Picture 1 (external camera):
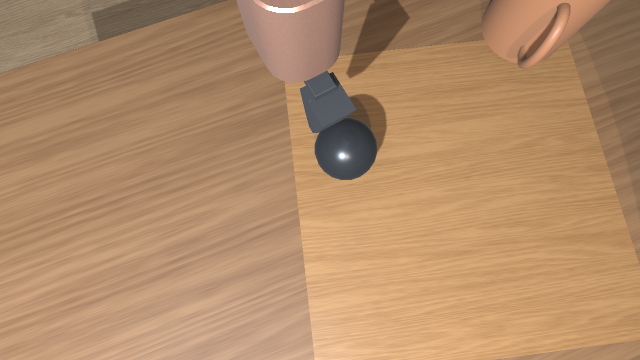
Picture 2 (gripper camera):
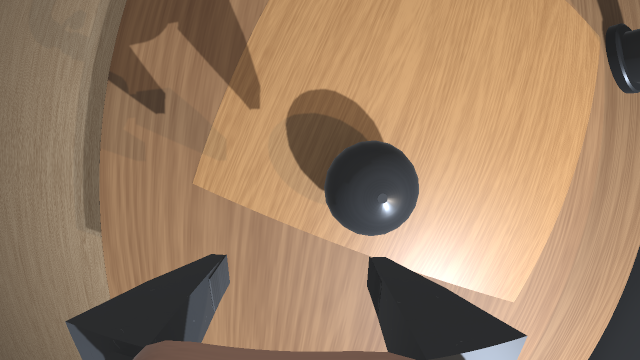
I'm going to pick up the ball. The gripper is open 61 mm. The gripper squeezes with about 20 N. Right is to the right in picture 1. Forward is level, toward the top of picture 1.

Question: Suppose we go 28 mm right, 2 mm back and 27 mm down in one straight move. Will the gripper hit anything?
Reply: No.
